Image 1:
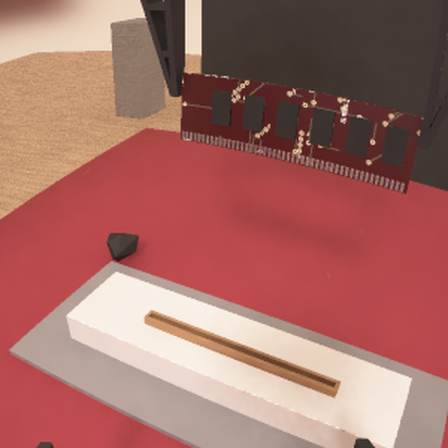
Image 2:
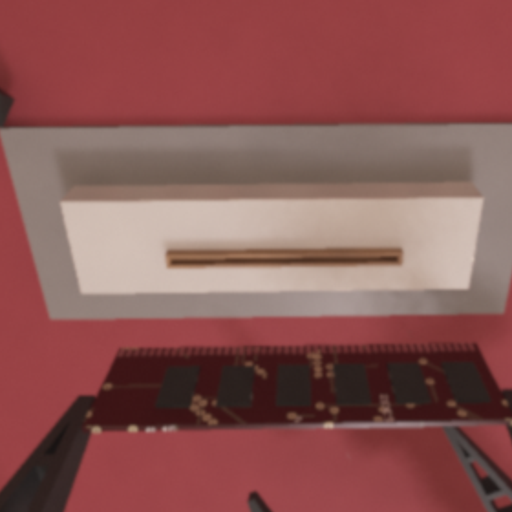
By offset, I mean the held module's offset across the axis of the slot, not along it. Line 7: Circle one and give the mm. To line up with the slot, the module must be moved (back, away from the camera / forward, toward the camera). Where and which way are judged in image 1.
Forward, toward the camera, 19.9 mm
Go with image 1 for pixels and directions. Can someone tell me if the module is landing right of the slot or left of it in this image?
It's landing right of it.
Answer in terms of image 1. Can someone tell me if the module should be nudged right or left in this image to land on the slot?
It should be nudged left.
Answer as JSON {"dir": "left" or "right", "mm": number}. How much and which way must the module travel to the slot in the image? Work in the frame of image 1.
{"dir": "left", "mm": 13.2}
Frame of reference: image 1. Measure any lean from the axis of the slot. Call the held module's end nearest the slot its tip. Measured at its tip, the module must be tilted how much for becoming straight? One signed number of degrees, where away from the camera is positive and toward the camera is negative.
+3°
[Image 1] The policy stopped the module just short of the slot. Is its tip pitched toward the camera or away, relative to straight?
Its tip is pitched toward the camera.
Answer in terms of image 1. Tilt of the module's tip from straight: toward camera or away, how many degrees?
Toward, 3°
